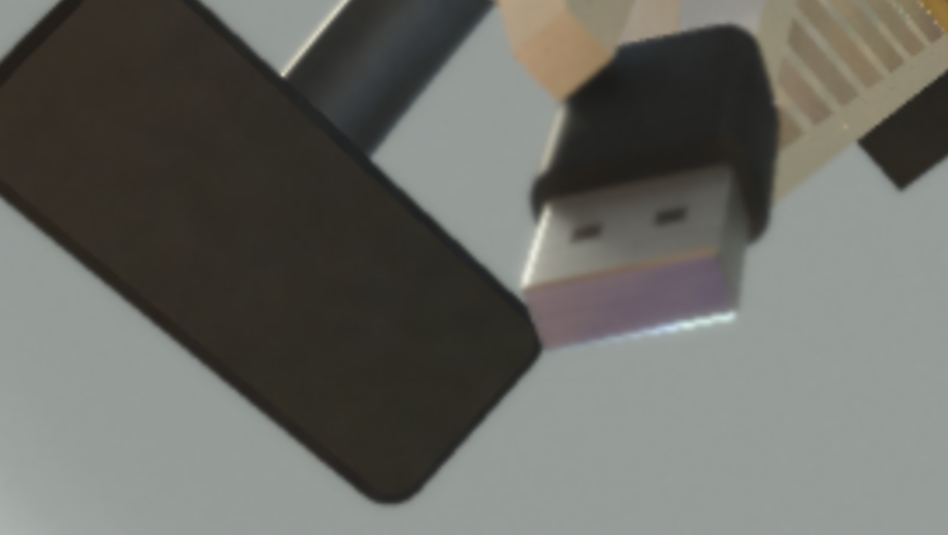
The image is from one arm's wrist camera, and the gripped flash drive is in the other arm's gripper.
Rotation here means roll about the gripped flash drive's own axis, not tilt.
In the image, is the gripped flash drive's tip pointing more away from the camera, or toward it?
toward

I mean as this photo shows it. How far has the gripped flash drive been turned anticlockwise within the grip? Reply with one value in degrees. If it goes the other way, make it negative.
-26.5
